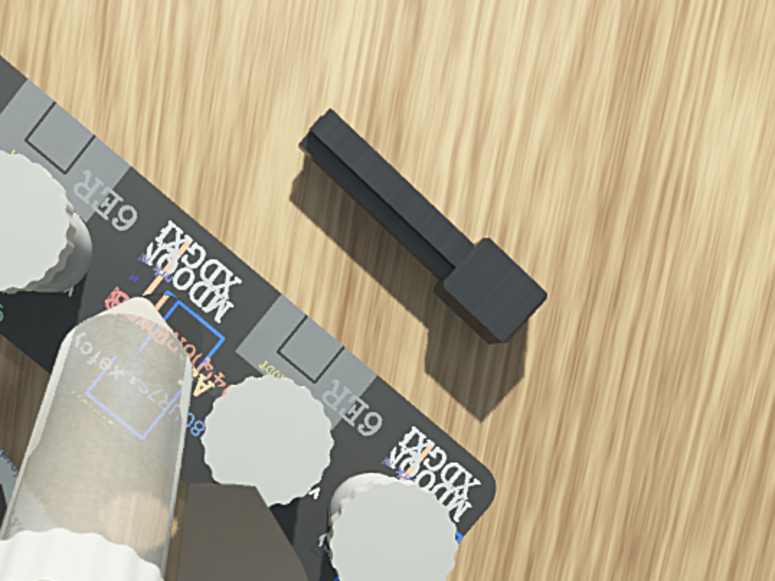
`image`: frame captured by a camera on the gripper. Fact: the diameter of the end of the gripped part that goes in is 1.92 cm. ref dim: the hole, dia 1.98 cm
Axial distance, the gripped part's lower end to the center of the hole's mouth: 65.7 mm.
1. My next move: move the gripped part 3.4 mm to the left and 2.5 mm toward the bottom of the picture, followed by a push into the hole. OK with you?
Not yet. Tilt the gripped part's rear end 32.9 deg toward the top of the picture, pivoting on its tip. Then make that move, and slide it straight in.
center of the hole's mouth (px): (157, 339)
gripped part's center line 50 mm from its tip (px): (90, 524)
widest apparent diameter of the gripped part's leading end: 32 px
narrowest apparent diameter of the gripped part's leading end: 27 px
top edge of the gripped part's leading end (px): (138, 297)
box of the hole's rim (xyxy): [112, 293, 203, 385]
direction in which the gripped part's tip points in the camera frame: [0.00, -0.65, 0.76]
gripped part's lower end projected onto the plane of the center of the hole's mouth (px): (173, 327)
